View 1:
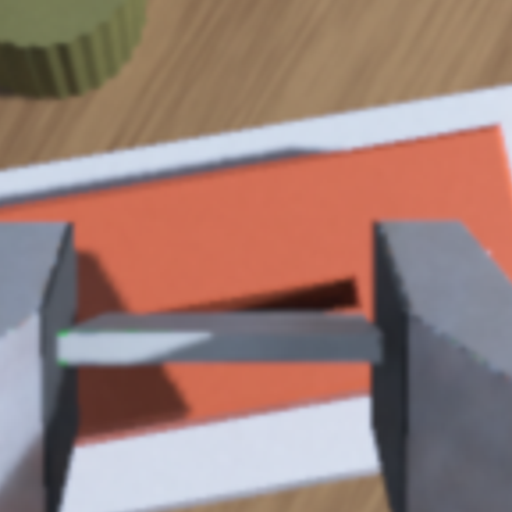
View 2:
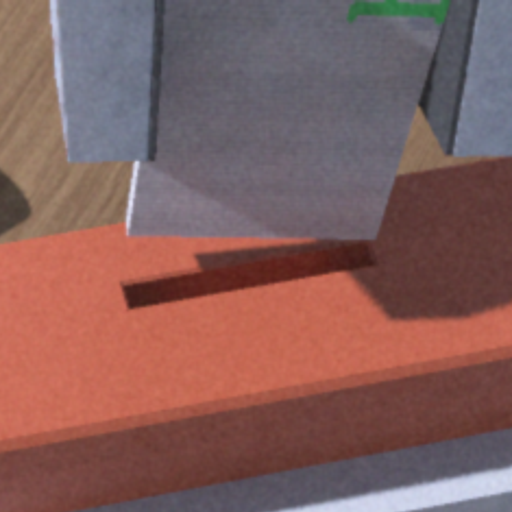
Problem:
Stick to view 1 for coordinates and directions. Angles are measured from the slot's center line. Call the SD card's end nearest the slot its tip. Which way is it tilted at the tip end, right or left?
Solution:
right
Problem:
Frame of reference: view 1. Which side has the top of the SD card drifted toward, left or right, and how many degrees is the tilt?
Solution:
Left, 4°
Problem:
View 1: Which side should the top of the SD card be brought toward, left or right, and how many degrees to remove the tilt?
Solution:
Right, 4°
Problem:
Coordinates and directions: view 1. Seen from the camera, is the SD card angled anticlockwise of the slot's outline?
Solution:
No
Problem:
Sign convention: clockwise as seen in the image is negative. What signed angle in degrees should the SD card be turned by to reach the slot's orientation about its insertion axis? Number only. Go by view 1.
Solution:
10
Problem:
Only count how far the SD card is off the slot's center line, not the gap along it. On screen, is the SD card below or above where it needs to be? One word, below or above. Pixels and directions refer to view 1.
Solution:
below
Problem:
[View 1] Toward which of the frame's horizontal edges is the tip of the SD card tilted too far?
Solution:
Toward the top edge
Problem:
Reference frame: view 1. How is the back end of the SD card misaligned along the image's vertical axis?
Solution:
Tilted down
